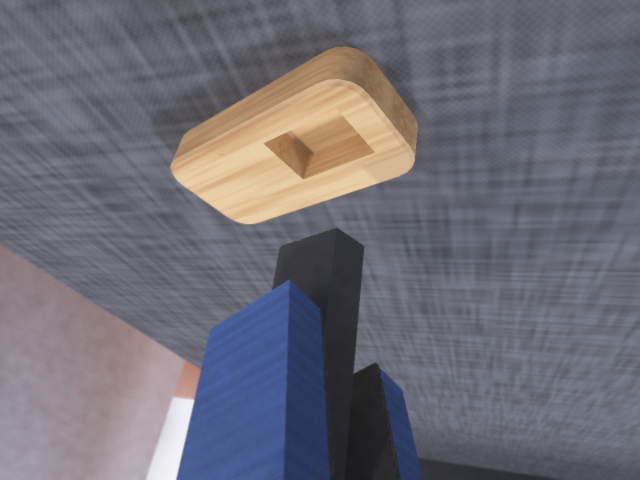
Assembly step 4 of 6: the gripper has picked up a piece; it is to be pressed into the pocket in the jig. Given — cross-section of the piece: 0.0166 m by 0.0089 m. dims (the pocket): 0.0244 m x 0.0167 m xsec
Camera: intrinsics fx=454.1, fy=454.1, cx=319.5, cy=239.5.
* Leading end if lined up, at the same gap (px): (294, 250)
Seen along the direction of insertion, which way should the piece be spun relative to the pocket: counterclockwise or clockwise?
It should be spun clockwise.
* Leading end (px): (321, 244)
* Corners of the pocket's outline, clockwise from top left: (263, 143), (336, 108), (375, 152), (303, 179)
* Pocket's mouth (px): (318, 147)
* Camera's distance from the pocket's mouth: 12.0 cm
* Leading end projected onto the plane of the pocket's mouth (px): (342, 139)
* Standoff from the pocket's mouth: 30.9 mm
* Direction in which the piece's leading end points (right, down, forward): [0.12, -0.88, 0.46]
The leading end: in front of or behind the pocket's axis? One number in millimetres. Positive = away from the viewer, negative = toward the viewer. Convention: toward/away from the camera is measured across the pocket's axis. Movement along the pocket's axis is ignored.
-5.1
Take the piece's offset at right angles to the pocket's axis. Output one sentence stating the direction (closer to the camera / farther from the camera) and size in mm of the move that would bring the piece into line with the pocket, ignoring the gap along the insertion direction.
Move it 5.1 mm farther from the camera.
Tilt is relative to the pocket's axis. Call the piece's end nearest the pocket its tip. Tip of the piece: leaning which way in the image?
Left
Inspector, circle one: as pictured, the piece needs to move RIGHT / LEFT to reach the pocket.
Left
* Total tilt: 4°
